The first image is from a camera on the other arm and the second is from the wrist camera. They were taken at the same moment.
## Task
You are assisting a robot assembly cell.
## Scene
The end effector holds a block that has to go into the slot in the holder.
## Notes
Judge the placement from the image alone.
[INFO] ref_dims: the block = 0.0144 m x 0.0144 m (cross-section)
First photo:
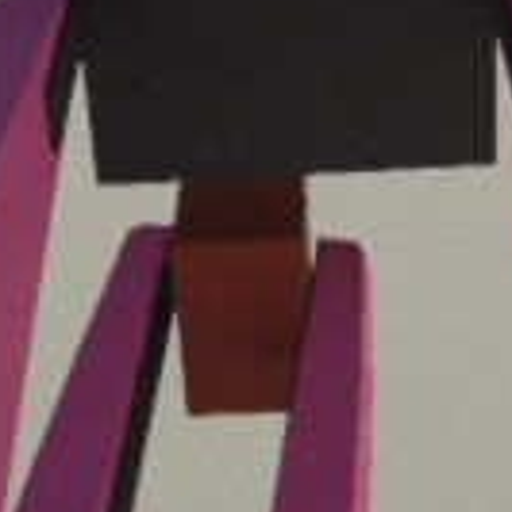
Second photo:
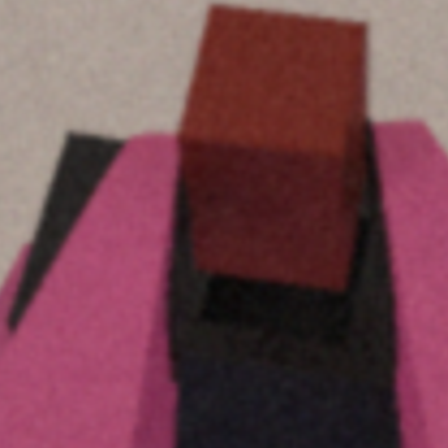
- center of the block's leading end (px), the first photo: [239, 205]
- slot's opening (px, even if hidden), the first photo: [234, 127]
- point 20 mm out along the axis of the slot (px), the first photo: [246, 279]
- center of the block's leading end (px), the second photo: [283, 217]
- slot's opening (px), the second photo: [286, 268]
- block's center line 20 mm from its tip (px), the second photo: [275, 100]
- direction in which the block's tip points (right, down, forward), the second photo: [0.05, 0.51, 0.86]
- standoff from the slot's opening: 10 mm
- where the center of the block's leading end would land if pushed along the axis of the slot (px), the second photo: [287, 268]
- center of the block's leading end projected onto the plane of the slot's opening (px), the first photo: [233, 127]
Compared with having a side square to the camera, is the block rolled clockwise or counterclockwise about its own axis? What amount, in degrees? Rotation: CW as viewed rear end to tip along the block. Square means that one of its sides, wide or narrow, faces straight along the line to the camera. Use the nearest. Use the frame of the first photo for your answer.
counterclockwise, 5 degrees
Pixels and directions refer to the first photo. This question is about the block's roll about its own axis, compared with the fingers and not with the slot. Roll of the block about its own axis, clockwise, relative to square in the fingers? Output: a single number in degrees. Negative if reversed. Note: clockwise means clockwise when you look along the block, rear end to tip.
12
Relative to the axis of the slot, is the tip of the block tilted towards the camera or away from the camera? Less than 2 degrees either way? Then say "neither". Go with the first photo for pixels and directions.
neither
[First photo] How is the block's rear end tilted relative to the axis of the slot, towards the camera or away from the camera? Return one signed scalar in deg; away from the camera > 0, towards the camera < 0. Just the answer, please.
0
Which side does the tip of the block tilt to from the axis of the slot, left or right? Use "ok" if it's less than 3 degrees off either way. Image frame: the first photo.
ok
